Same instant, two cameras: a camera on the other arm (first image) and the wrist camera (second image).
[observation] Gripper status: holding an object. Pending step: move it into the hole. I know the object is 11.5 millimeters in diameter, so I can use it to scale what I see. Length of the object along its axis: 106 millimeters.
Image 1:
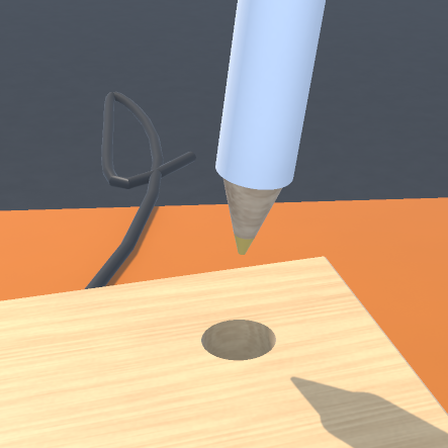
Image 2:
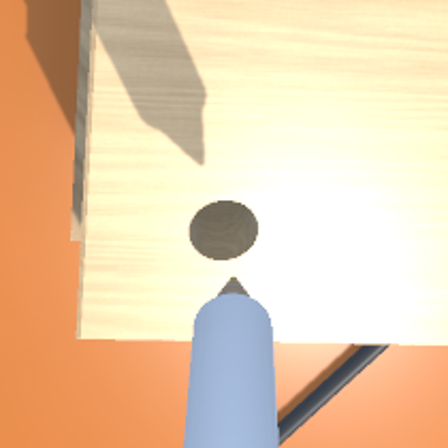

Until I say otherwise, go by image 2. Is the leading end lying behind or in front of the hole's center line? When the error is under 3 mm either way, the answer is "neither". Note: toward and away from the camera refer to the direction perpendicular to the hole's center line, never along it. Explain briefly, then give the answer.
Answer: Image 2: leading end at (233, 279), hole at (223, 230)
Image 1: leading end at (241, 253), hole at (238, 339)
Let g be the gap along the axis, d the offset away from image 2's camera, and s the offset to the right in image 2
s ≈ 0.3 mm
In image 2 it looks 7.8 mm out along the axis: 0.54 g + 0.84 d = 7.8
In image 1 it looks 13.2 mm out along the axis: 0.84 g + 0.48 d - 0.27 s = 13.2
Solving: g = 16.6 mm, d = -1.4 mm
=> neither
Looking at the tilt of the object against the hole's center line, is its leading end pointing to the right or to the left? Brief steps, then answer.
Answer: Leading end at (233, 279)
30 mm back along its center line: (231, 395)
If it were straight, that would be at (256, 413)
The difference has a component of 21.0 px to the left
At about 7.67 px/mm, that's 21.0 / 7.67 = 2.7 mm
Its rear end leans asin(2.7 / 30) = 5° that way, so its leading end points to the right
=> Right
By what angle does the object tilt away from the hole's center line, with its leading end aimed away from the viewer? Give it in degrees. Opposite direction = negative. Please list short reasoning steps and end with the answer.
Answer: If it were straight, the object would be seen about 35° from end-on
It's seen about 29° from end-on
Its rear end leans 35 - 29 = 6° toward the viewer, so its leading end points away from the viewer
=> 6
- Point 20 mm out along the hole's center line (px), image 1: (238, 229)
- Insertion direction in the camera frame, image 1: [-0.04, 0.88, 0.47]
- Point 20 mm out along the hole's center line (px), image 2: (235, 300)
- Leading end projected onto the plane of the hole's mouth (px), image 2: (224, 223)
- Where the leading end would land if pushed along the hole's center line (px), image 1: (241, 343)
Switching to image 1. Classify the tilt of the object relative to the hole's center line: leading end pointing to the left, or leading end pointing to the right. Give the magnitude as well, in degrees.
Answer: 8° left
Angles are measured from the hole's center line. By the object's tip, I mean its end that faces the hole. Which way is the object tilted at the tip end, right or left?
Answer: Left
